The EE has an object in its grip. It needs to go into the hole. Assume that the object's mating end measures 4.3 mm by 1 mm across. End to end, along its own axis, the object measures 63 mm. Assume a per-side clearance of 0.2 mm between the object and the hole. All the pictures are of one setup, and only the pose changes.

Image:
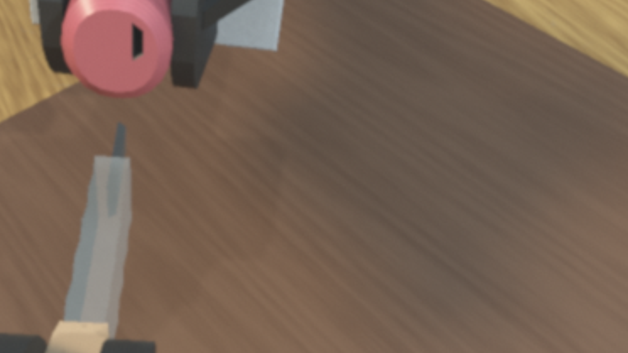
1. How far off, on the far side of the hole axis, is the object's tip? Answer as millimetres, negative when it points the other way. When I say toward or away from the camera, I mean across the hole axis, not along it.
0.0

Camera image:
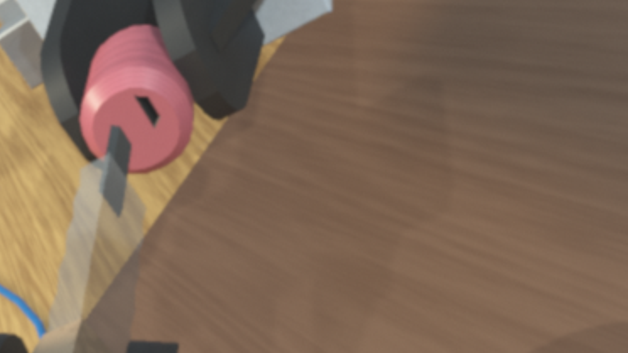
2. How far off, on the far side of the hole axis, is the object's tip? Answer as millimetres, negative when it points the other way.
-3.1

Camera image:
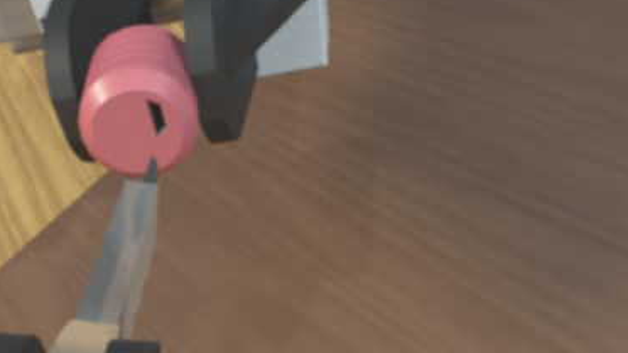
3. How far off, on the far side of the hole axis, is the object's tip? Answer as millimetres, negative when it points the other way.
2.5

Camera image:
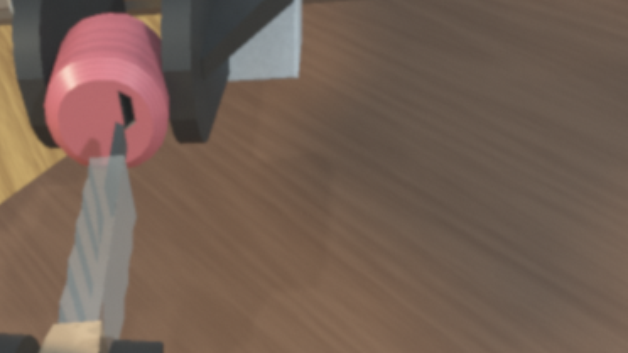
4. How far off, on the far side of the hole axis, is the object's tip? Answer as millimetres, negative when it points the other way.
-0.2

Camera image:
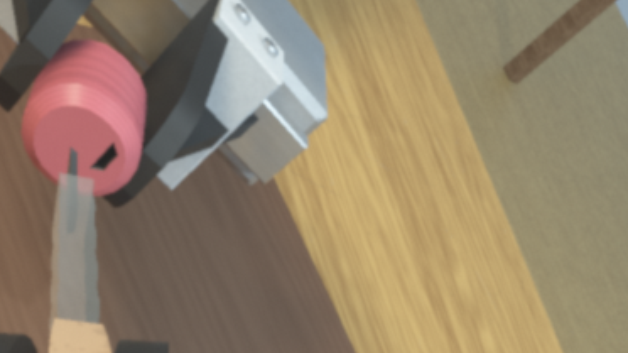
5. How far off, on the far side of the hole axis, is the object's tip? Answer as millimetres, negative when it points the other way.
-2.4
